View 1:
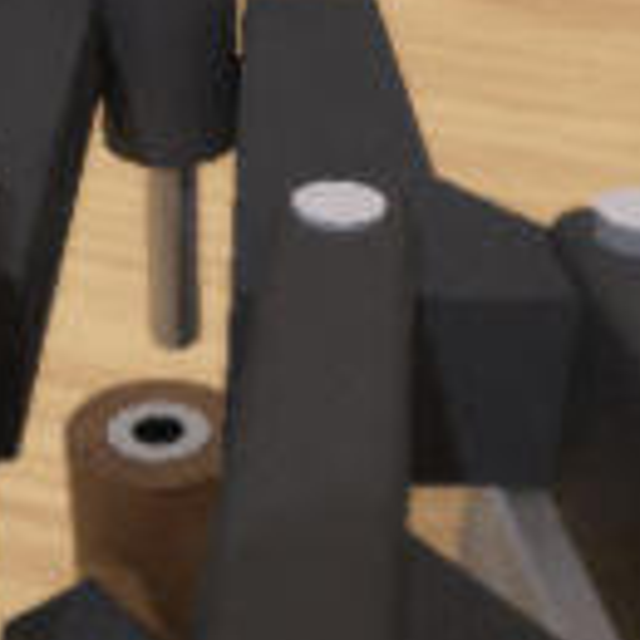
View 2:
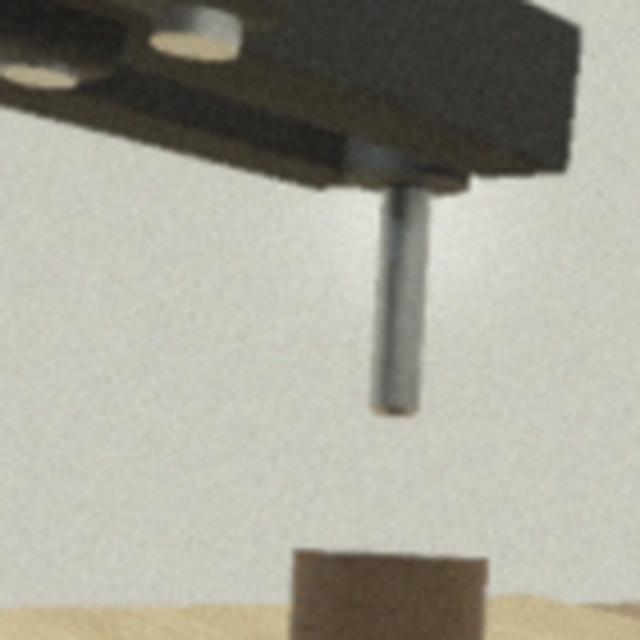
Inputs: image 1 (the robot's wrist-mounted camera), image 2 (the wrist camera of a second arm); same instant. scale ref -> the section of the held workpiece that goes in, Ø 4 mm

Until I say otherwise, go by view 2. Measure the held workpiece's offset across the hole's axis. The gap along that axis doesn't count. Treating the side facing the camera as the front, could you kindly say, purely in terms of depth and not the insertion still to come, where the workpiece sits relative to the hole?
In front of it
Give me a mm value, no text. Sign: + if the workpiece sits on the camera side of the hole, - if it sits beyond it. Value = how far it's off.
2.9
